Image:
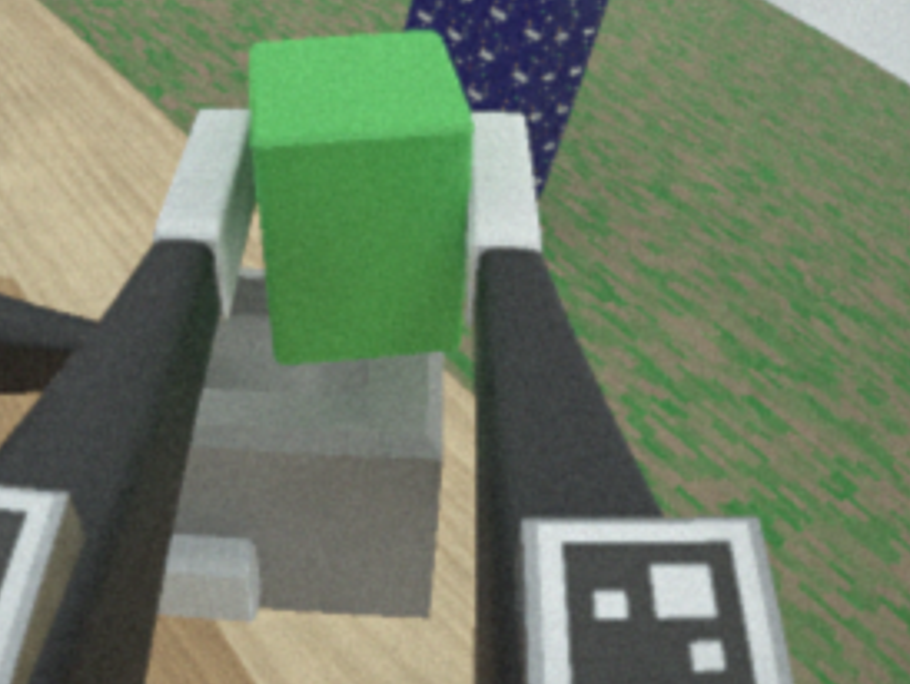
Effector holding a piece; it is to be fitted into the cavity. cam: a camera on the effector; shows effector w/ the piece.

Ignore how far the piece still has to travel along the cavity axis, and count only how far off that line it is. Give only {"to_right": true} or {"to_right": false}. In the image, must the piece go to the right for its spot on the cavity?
{"to_right": false}
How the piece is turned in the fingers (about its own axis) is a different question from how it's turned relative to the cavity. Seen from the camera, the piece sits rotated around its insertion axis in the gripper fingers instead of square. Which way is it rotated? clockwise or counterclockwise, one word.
counterclockwise
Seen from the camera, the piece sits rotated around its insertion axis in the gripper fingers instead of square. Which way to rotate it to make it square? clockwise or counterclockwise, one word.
clockwise
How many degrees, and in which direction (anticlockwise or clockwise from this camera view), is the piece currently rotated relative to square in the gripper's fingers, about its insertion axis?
10°, anticlockwise
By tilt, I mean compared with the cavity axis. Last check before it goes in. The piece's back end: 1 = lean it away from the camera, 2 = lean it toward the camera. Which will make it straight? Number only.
1
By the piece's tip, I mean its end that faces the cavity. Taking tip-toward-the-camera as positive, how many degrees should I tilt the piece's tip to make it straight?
3 degrees
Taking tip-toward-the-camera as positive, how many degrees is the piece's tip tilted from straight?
-3 degrees
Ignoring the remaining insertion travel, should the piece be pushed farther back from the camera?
Yes.
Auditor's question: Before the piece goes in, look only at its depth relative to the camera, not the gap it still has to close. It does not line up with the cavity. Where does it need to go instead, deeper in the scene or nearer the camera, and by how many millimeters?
Deeper in the scene, 6.8 mm
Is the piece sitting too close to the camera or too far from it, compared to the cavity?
Too close
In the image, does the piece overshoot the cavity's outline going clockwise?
No.
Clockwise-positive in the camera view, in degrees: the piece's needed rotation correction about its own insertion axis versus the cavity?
10°
